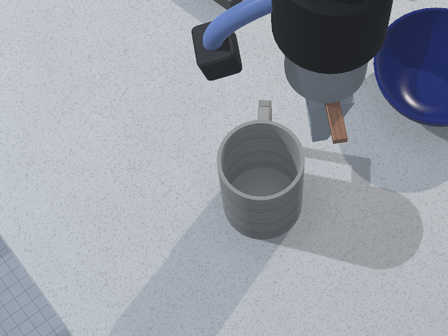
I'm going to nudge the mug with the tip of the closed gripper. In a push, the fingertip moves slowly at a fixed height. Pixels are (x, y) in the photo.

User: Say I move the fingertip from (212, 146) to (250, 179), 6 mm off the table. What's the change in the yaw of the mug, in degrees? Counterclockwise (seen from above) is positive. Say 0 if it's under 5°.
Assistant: 0
